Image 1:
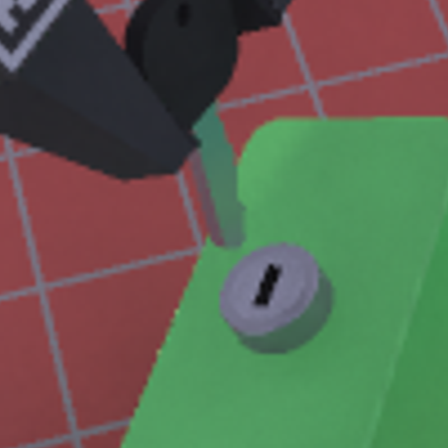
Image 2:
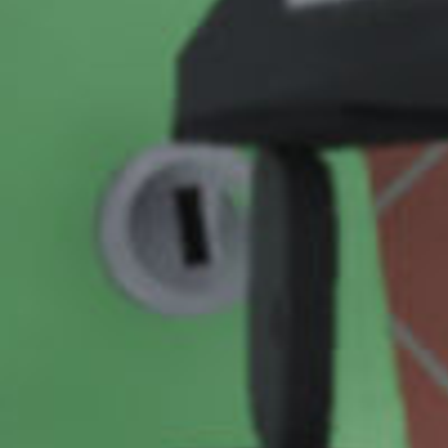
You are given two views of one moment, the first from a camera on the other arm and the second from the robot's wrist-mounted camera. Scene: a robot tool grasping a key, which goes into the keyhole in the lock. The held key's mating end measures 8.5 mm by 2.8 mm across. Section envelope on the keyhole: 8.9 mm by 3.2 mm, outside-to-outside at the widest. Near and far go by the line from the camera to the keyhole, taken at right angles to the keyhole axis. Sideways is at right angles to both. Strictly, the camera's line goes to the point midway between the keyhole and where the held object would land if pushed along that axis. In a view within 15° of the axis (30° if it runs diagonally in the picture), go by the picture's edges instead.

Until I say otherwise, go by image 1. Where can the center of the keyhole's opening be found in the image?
(267, 286)
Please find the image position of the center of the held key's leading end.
(235, 242)
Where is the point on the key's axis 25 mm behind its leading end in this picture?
(206, 134)
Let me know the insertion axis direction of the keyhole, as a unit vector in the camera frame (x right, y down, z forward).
[0.40, 0.61, 0.69]
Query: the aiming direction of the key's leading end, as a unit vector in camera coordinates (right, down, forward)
[0.18, 0.73, 0.66]
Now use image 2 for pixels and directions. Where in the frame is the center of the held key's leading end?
(231, 223)
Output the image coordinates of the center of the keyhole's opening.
(192, 226)
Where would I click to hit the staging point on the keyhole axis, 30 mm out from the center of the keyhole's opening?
(267, 203)
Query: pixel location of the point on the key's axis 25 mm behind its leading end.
(261, 264)
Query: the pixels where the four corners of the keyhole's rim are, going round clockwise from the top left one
(172, 187), (200, 183), (212, 264), (184, 269)
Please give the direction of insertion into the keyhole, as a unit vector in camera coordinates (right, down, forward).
[-0.16, 0.03, 0.99]
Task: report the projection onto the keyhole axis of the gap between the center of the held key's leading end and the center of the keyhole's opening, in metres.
0.012
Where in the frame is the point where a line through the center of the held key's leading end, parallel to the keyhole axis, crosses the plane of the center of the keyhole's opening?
(202, 231)
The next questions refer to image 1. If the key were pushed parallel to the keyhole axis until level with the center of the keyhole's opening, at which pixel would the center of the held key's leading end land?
(263, 282)
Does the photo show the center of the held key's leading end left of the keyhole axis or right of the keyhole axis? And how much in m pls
0.000 m
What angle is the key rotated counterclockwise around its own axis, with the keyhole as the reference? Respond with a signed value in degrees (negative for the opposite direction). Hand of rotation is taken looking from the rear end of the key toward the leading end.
-8
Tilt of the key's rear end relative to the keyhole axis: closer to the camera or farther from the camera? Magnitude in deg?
0 degrees
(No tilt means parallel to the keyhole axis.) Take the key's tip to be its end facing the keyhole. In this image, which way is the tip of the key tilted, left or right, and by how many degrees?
Left, 15 degrees
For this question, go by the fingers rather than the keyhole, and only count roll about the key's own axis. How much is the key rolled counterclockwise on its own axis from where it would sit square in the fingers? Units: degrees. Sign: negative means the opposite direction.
1
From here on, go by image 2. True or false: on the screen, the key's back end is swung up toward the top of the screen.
False
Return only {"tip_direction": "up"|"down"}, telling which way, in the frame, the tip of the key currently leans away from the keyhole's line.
{"tip_direction": "up"}
